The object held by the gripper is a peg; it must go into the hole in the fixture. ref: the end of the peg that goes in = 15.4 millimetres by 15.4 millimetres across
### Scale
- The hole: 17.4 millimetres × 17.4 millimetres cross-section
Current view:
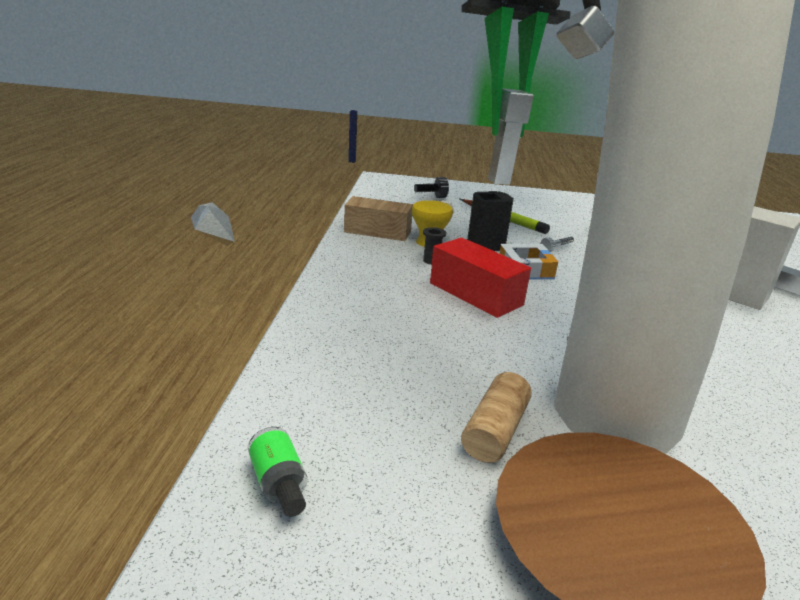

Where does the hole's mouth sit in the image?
[489, 196]

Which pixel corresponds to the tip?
[498, 181]

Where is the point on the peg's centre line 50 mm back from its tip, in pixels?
[510, 125]

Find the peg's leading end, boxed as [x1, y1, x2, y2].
[487, 178, 510, 184]

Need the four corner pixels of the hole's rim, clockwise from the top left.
[477, 193], [494, 193], [502, 199], [484, 199]

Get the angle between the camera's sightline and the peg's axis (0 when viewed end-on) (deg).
76°

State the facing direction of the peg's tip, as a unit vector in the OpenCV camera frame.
[-0.12, 0.88, 0.46]

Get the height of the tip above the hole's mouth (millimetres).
15.0 mm

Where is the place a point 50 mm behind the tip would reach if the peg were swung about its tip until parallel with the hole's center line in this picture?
[507, 125]

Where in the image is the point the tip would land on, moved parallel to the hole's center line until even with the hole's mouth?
[496, 197]

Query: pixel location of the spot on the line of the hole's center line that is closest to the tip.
[492, 180]

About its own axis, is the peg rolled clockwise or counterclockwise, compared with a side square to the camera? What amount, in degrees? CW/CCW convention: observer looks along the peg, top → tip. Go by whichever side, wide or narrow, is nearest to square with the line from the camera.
Hard to tell from this view: probably between 6° counterclockwise and 33° counterclockwise. A closer look or another angle would help.

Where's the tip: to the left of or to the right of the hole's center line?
right

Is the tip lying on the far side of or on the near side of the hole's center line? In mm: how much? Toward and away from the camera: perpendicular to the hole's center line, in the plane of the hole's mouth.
Hard to tell from this view: probably between 3.0 mm to the near side and 10.0 mm to the far side. A closer look or another angle would help.

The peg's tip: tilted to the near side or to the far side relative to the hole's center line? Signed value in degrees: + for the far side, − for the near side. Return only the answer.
-2

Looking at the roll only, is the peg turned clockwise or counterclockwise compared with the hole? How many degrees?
Hard to tell from this view: somewhere between 3° clockwise and 24° counterclockwise. A closer look or another angle would help.

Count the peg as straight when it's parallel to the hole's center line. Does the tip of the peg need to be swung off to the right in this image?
Yes.
